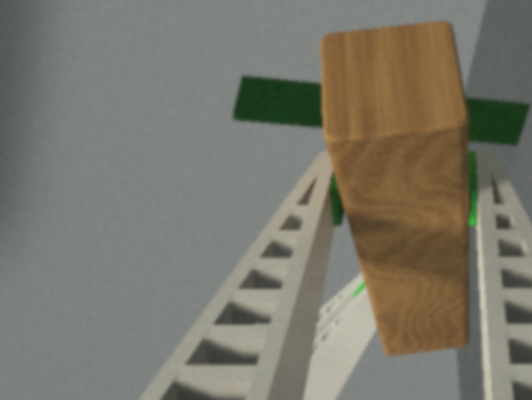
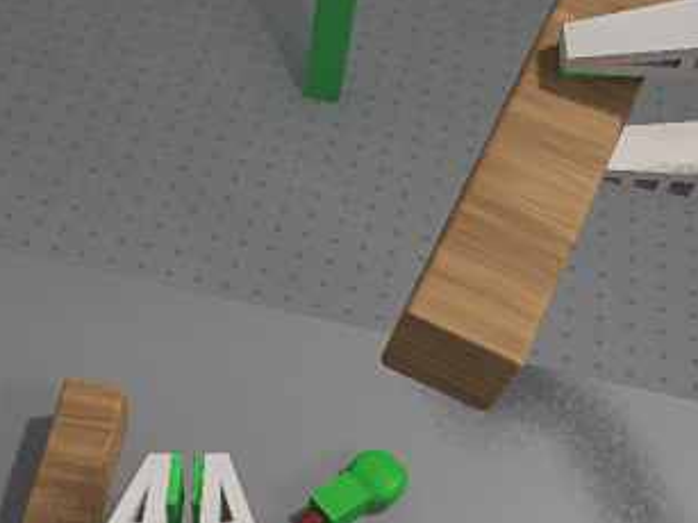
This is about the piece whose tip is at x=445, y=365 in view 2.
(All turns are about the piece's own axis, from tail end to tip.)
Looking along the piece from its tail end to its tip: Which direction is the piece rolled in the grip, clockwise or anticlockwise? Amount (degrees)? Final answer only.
7° anticlockwise
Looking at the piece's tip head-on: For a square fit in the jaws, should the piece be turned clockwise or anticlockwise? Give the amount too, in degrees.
7° anticlockwise
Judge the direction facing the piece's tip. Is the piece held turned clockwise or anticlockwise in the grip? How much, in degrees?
7° clockwise
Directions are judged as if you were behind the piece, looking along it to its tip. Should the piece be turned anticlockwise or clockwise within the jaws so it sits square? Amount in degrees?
7° clockwise
